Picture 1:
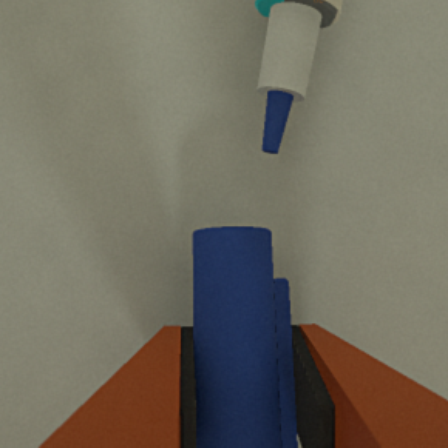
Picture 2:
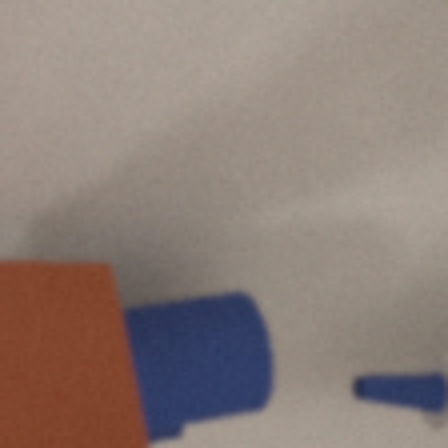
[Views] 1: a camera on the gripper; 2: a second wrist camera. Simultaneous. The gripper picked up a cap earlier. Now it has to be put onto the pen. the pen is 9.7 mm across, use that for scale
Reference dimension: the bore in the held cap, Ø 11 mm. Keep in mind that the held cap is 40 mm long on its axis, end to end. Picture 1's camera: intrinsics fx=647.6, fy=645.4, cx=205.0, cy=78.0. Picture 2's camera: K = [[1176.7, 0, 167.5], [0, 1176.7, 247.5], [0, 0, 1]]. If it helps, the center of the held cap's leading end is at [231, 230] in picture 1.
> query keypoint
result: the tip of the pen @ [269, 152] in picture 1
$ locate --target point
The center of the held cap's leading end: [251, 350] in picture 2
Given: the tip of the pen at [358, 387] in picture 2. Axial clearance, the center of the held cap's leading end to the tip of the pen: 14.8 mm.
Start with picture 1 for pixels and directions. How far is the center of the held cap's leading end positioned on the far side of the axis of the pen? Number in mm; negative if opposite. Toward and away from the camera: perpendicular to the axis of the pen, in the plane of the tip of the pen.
-0.2
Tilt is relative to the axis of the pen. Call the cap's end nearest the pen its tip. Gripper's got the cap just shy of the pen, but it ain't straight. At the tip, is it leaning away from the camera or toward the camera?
Away
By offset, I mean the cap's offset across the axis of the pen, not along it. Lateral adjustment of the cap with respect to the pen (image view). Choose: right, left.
Right
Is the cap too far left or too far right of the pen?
left
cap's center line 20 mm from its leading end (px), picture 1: [235, 357]
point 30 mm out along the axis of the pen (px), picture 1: [236, 328]
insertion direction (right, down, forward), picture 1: [0.21, -0.94, 0.27]
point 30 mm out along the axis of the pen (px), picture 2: [112, 371]
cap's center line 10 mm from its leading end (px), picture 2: [165, 364]
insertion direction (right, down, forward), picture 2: [0.93, 0.10, 0.34]
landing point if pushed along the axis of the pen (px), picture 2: [368, 359]
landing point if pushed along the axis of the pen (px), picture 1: [248, 147]
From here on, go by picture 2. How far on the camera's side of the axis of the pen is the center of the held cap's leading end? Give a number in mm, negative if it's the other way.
1.9
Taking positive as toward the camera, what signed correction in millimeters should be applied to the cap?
-1.9 mm
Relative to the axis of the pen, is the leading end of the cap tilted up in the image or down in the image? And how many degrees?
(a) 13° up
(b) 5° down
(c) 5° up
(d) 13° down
a
